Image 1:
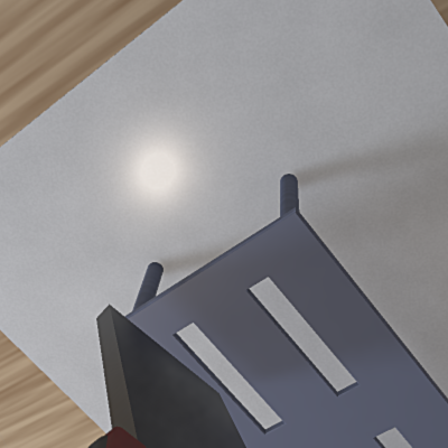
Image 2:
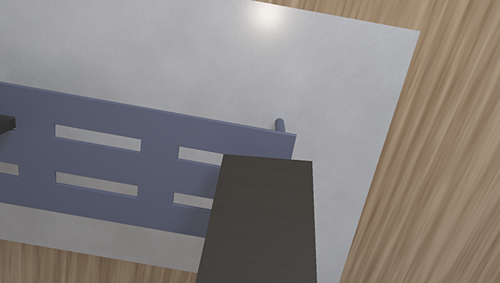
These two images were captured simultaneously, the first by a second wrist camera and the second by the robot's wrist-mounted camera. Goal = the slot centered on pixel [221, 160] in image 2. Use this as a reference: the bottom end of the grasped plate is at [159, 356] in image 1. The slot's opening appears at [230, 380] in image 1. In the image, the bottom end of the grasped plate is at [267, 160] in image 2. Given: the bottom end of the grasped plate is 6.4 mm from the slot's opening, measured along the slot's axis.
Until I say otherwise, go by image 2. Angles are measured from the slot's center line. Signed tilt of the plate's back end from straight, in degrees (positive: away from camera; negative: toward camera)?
+23°

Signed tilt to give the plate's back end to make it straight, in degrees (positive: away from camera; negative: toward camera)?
-23°

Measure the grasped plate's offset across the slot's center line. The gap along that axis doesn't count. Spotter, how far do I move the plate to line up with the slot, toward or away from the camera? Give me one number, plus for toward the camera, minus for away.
-6 mm

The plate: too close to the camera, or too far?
Too close

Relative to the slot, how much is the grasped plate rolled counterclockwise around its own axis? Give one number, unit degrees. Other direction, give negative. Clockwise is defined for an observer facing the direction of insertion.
7

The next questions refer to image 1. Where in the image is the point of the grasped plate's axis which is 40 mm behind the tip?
[188, 440]

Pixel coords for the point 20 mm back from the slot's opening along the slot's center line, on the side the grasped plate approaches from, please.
[224, 437]

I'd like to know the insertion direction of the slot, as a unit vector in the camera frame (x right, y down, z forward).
[0.09, -0.40, 0.91]

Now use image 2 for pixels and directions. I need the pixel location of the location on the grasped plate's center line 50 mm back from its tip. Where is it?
[257, 271]

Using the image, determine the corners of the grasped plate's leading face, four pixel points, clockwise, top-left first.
[223, 153], [312, 160], [310, 168], [223, 161]

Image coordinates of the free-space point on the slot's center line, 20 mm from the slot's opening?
[215, 180]

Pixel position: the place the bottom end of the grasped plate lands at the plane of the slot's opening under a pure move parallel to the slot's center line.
[267, 155]

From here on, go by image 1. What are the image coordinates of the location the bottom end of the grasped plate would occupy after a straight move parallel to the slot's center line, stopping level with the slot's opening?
[163, 340]
